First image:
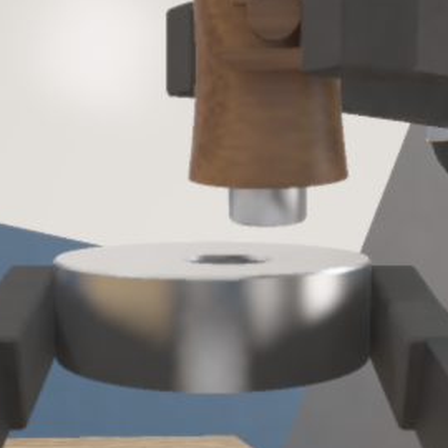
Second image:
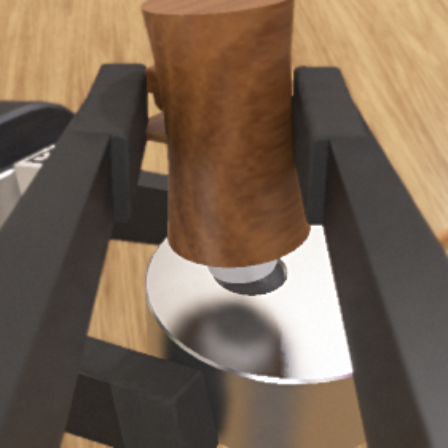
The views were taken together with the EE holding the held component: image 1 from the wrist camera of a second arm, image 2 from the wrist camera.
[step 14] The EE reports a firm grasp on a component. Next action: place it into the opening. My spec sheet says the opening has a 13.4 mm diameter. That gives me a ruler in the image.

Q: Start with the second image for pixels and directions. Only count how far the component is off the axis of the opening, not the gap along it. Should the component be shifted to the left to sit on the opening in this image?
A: No
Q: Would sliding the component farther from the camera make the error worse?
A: No
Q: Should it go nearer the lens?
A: No
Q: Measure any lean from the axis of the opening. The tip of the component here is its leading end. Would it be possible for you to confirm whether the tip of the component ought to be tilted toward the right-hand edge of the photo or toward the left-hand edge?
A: It ought to be tilted toward the left-hand edge.
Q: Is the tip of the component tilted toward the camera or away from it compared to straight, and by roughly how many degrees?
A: Toward the camera, 5.6°
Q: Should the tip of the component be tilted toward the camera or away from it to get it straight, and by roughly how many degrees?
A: Away from the camera, 5.6°
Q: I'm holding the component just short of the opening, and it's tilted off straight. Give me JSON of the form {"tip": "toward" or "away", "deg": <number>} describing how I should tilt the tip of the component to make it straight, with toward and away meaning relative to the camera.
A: {"tip": "away", "deg": 5.6}
